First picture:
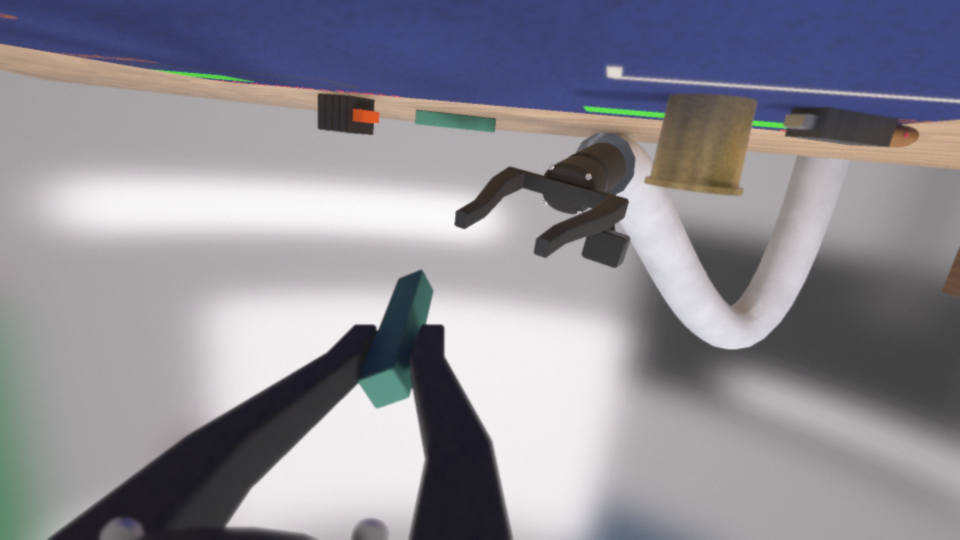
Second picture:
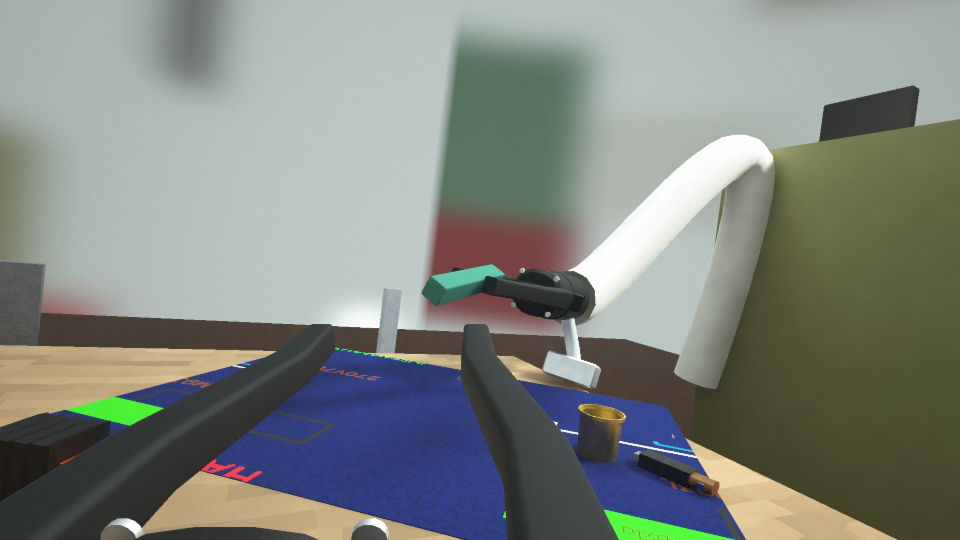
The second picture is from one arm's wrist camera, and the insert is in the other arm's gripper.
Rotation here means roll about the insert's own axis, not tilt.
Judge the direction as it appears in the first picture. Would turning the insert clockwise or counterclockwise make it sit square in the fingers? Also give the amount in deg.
Clockwise, 24 degrees
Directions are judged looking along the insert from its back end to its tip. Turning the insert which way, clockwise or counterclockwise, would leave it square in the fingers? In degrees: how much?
Clockwise, 24 degrees
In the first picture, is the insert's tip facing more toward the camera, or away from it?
Away
